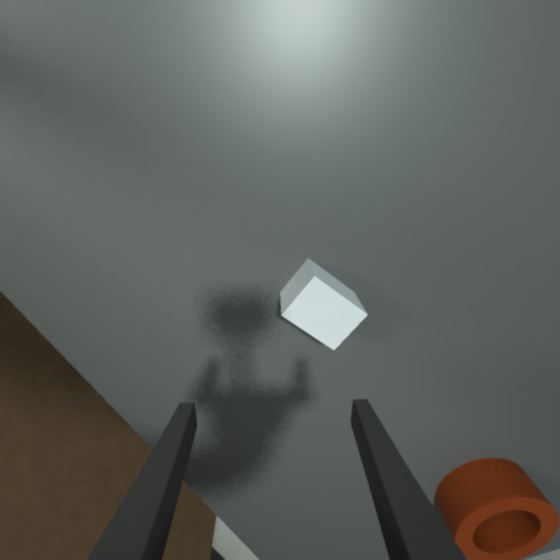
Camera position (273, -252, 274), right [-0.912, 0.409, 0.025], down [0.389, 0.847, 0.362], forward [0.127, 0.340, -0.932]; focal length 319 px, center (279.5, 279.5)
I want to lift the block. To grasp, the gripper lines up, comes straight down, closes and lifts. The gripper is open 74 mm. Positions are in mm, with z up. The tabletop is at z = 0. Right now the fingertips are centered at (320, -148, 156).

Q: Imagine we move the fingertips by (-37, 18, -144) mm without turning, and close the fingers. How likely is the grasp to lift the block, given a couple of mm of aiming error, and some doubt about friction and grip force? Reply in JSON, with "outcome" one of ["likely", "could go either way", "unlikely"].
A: {"outcome": "likely"}

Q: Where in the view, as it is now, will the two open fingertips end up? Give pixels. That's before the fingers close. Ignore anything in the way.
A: (277, 293) and (360, 292)
